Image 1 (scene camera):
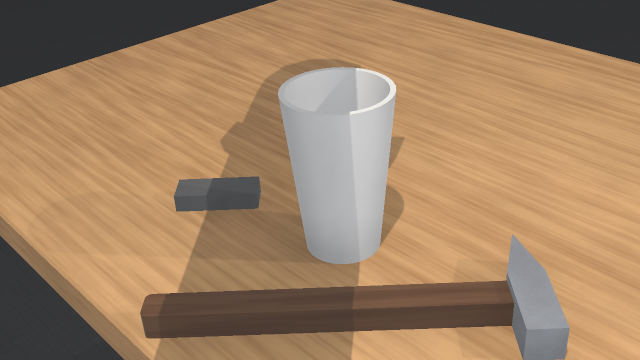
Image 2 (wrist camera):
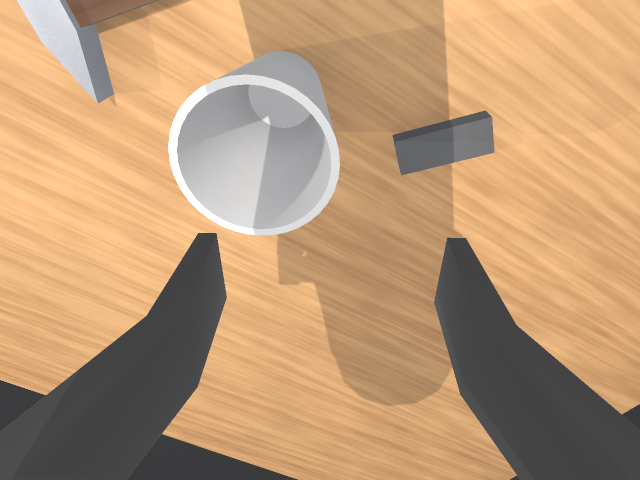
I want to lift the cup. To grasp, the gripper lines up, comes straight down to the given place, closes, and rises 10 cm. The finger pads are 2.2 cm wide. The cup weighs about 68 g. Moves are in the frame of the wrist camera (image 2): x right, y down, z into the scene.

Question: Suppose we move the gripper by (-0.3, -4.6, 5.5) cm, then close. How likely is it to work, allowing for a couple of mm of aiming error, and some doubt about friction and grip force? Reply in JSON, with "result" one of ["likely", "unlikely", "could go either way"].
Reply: {"result": "could go either way"}

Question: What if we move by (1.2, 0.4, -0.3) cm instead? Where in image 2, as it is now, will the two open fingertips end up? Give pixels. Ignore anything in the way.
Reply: (264, 282) and (489, 287)

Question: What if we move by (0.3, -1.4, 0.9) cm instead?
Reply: (238, 217) and (440, 220)

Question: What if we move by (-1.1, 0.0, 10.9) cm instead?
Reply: (249, 253) and (360, 256)
